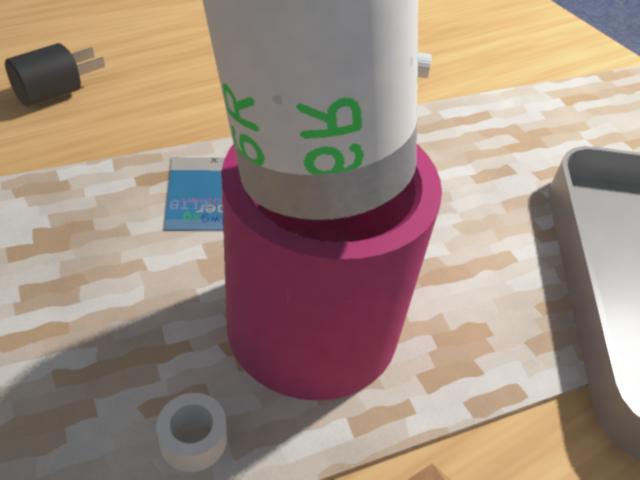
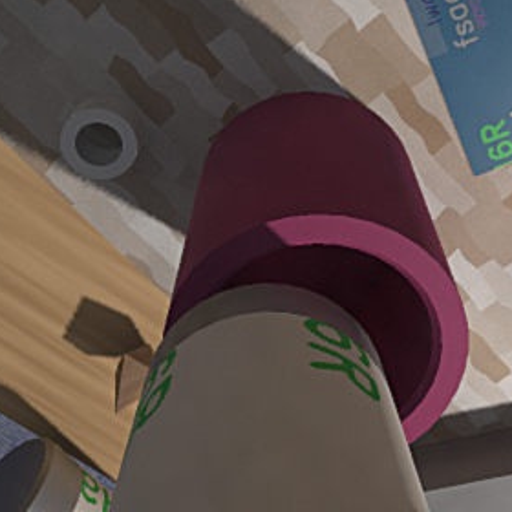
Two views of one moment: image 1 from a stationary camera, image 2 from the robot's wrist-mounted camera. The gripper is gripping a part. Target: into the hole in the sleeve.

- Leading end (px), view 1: (328, 168)
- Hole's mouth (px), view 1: (332, 175)
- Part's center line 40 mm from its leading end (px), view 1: (315, 47)
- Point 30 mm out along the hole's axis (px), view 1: (342, 102)
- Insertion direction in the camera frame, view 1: [-0.08, 0.68, 0.73]
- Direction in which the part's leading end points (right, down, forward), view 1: [0.10, 0.75, 0.66]
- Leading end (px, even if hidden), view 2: (265, 394)
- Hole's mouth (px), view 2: (316, 351)
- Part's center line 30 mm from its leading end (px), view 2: (267, 477)
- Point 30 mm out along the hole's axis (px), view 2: (322, 445)
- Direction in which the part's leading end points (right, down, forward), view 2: [-0.07, -0.12, 0.99]
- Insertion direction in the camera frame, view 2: [-0.03, -0.31, 0.95]
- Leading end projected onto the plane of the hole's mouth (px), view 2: (266, 356)
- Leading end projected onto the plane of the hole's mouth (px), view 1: (324, 199)
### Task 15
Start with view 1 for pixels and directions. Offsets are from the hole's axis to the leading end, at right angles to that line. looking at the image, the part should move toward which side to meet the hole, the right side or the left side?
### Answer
the right side
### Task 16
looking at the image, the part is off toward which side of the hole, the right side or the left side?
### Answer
the left side
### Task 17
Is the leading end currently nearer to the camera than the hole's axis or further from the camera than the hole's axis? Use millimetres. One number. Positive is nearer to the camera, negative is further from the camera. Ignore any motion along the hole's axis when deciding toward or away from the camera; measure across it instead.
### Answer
12.1
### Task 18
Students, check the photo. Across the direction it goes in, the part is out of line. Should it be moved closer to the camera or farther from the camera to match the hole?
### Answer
Farther
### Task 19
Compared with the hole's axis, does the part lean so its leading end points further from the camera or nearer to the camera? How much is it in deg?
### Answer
Nearer, 5°
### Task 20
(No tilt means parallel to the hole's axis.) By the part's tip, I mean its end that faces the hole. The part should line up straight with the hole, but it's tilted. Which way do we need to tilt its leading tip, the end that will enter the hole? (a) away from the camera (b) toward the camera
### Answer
a
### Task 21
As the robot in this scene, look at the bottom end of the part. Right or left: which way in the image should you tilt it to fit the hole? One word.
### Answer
left
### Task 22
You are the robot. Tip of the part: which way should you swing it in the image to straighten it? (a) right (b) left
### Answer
b
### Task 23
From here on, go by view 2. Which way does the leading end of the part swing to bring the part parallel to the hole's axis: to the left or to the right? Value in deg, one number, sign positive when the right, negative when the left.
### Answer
2
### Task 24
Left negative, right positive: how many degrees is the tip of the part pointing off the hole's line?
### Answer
-2°
